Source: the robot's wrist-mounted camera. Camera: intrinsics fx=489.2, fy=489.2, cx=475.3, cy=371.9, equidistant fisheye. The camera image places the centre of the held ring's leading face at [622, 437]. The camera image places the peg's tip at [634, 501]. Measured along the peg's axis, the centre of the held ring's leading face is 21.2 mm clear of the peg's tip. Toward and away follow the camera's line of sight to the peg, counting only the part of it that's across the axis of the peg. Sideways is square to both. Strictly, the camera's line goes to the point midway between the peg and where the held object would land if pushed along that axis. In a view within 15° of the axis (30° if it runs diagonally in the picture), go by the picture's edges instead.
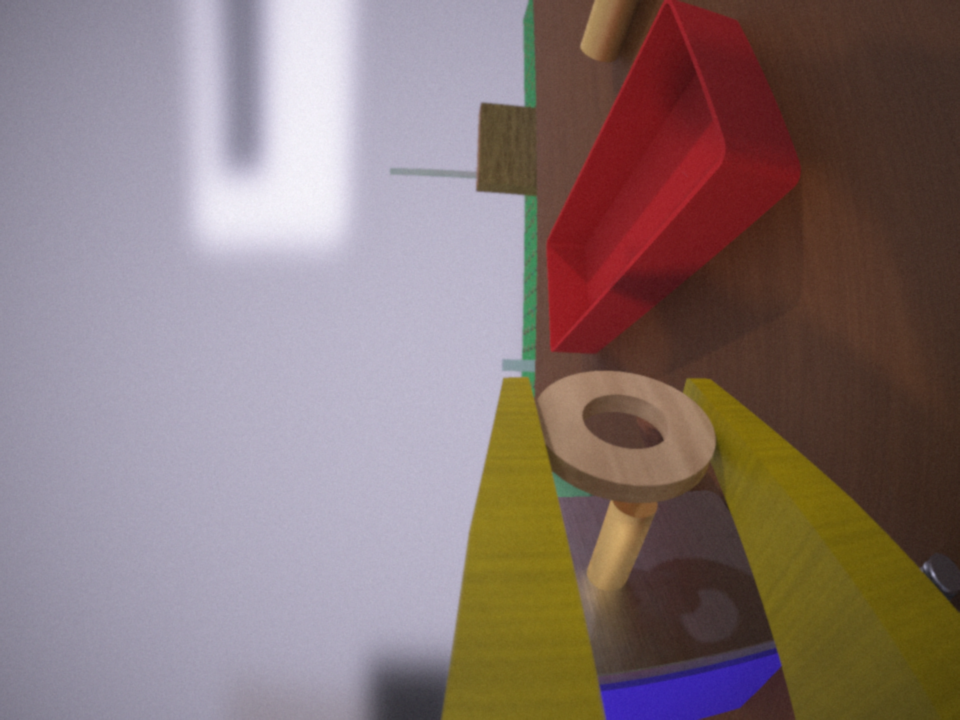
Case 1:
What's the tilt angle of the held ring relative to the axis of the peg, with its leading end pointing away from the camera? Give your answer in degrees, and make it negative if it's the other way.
5
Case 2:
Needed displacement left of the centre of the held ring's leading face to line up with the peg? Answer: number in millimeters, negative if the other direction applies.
-8.4
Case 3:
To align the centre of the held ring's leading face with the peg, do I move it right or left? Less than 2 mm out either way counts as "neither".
Right
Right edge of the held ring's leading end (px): [708, 461]
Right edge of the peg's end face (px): [657, 508]
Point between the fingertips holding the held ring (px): [609, 386]
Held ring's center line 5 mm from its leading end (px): [626, 421]
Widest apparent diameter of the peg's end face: 47 px
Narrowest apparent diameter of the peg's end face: 30 px
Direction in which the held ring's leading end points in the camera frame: [-0.01, 0.85, 0.52]
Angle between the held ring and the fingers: 90 deg
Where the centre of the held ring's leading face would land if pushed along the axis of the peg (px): [604, 499]
